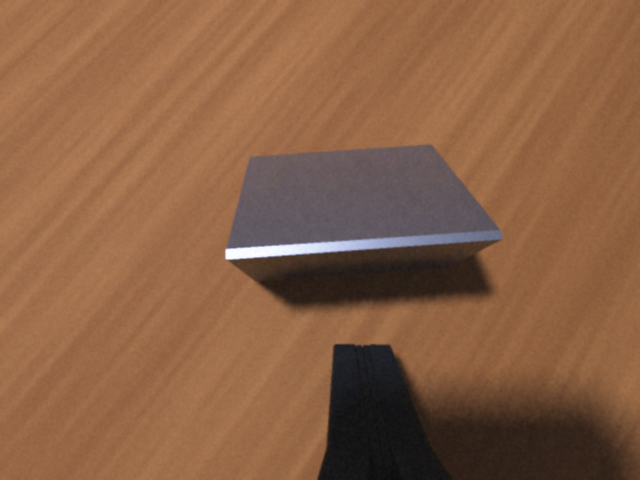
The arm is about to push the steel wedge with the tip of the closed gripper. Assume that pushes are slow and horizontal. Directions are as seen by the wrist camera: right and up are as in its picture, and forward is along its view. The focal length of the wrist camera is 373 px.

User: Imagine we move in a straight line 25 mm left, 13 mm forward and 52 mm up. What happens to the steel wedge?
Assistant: It slides, and turns clockwise by about 50° (seen from above).

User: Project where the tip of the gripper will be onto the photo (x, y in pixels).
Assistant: [268, 182]

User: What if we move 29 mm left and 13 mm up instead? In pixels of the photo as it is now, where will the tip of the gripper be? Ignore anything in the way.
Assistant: [246, 327]

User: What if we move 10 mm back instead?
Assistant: [365, 397]
